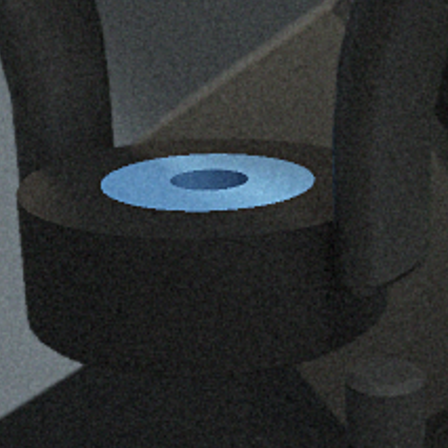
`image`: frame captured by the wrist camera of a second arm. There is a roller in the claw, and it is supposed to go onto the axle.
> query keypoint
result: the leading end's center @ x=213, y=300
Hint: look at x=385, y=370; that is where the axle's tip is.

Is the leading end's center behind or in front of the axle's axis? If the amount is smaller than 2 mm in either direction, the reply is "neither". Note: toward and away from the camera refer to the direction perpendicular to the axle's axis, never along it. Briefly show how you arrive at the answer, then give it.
Leading end at x=213, y=300, axle at x=385, y=370
Gap along the axis ≈ 0.6 mm
Pushed straight on, it lands at x=213, y=305
Its miss has a component of 70.7 px away from the viewer
Scale that way ≈ 3.3 px/mm
Offset = 70.7 / 3.3 = 21.4 mm
Final answer: behind
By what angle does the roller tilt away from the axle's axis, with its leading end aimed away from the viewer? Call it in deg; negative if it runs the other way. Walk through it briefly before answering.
If it were straight, the roller would be seen about 68° from end-on
It's seen about 67° from end-on
Its rear end leans 68 - 67 = 1° toward the viewer, so its leading end points away from the viewer
Final answer: 1
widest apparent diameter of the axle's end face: 63 px
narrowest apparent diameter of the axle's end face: 28 px
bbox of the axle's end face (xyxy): [353, 356, 417, 384]
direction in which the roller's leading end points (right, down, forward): [-0.02, 0.96, 0.27]
